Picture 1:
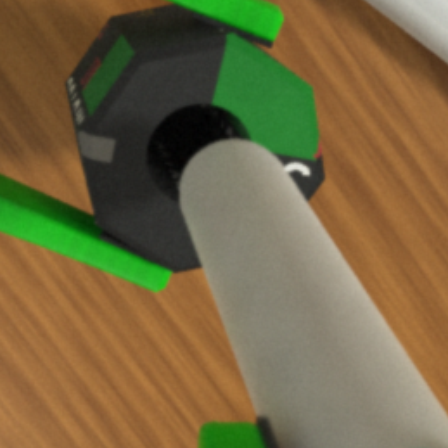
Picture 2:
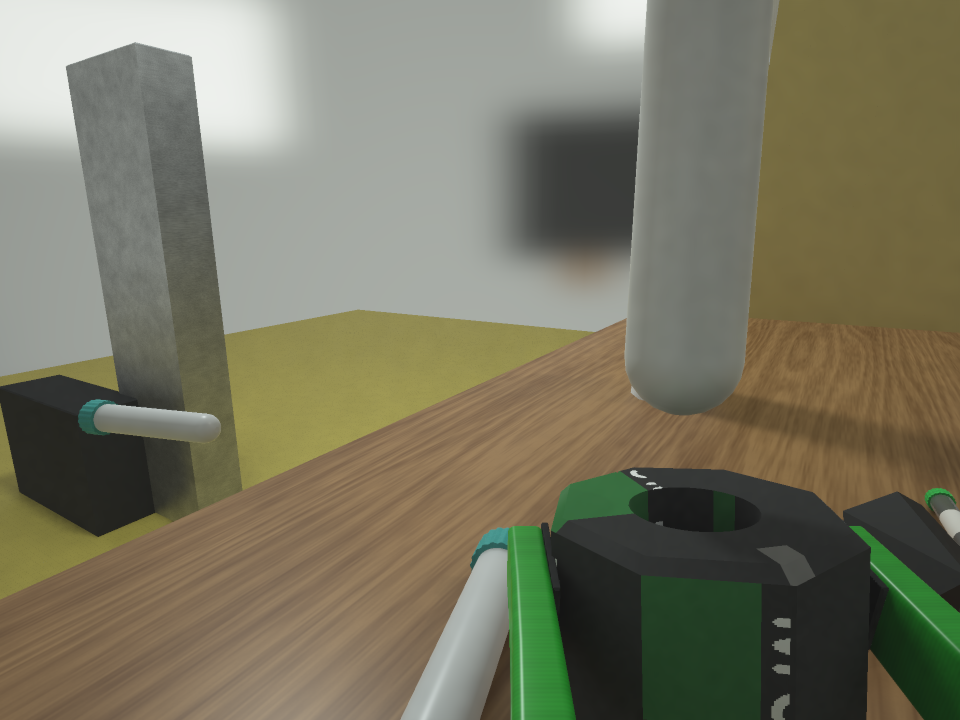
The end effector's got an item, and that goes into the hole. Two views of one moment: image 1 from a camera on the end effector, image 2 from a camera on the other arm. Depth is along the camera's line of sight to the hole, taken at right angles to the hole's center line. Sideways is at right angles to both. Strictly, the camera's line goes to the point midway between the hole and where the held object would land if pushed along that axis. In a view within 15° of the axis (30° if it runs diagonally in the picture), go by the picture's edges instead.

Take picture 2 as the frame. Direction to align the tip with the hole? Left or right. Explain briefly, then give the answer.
Tip at (678, 413), hole at (692, 507)
Gap along the axis ≈ 18.0 mm
Pushed straight in, it lands at (679, 506)
Its miss has a component of 13.1 px left
Scale that way ≈ 5.63 px/mm
Offset = 13.1 / 5.63 = 2.3 mm
Final answer: Right
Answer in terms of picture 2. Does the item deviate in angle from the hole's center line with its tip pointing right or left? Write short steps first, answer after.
Tip at (678, 413)
50 mm back along its center line: (698, 140)
If it were straight, that would be at (676, 138)
The difference has a component of 21.9 px right
At about 5.98 px/mm, that's 21.9 / 5.98 = 3.7 mm
Its rear end leans asin(3.7 / 50) = 4° that way, so its tip points left
Final answer: Left
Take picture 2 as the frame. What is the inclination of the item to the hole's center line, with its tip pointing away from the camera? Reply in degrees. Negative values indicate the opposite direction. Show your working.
Tip at (678, 413)
50 mm back along its center line: (698, 140)
If it were straight, that would be at (676, 138)
The difference has a component of 3.1 px away from the camera
At about 1.41 px/mm, that's 3.1 / 1.41 = 2.2 mm
Its rear end leans asin(2.2 / 50) = 3° that way, so its tip points toward the camera
Final answer: -3
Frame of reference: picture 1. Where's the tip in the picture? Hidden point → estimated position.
(224, 172)
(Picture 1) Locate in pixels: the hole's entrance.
(199, 155)
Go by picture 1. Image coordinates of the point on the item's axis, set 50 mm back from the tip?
(289, 302)
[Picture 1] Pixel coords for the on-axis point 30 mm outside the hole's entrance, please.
(229, 202)
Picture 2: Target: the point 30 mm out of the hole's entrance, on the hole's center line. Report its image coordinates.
(691, 349)
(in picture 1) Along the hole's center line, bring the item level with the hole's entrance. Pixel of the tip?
(206, 147)
